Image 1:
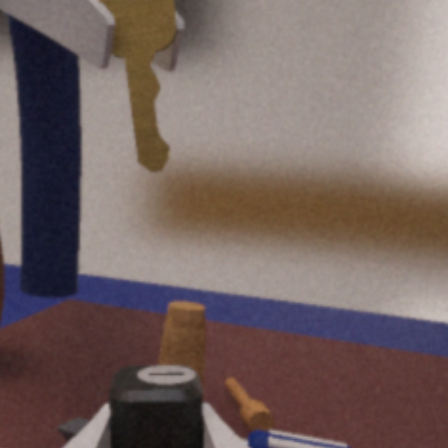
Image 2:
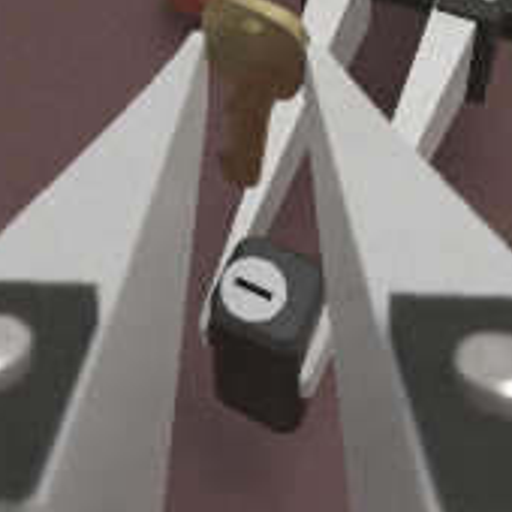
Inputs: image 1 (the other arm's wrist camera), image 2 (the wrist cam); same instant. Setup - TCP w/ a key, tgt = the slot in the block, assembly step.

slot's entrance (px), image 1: (166, 374)
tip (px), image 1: (156, 171)
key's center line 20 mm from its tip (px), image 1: (146, 91)
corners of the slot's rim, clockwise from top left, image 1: (148, 373), (184, 372), (184, 375), (148, 375)
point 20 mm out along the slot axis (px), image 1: (164, 297)
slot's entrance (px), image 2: (253, 288)
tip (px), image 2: (236, 181)
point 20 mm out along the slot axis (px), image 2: (252, 236)
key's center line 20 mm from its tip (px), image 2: (244, 114)
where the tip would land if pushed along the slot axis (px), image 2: (240, 327)
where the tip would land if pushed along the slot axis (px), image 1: (162, 363)

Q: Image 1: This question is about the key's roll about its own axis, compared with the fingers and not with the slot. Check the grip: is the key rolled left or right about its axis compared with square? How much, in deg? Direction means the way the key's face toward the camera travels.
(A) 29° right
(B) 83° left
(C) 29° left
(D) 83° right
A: C

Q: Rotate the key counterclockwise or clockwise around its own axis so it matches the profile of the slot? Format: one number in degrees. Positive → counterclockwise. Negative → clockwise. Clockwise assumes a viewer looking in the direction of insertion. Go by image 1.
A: 5

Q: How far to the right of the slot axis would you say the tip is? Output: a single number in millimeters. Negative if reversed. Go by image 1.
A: -1

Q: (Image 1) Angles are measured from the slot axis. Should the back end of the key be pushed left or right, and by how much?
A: Right, 6°

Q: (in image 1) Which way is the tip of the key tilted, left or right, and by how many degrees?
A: Right, 6 degrees

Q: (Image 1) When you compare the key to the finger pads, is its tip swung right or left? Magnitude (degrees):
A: 6° right

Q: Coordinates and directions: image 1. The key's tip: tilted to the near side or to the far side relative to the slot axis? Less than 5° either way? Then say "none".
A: none

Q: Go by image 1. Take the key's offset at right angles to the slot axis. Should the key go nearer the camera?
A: Yes

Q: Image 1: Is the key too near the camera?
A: No

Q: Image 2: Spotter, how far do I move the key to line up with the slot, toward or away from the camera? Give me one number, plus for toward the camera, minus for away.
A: -9 mm

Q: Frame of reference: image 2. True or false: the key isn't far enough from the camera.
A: True
